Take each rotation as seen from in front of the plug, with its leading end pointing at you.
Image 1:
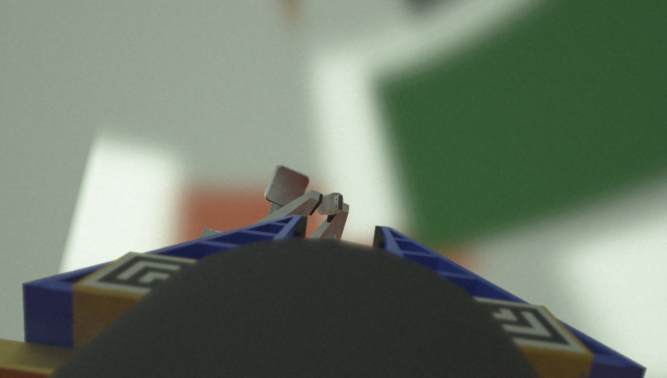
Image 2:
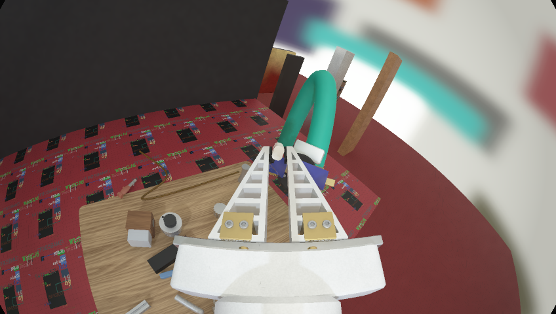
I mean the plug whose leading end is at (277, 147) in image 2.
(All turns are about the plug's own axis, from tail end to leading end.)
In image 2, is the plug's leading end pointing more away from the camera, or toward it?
away
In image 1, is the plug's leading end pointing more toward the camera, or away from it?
toward
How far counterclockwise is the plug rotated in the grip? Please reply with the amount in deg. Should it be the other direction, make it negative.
19
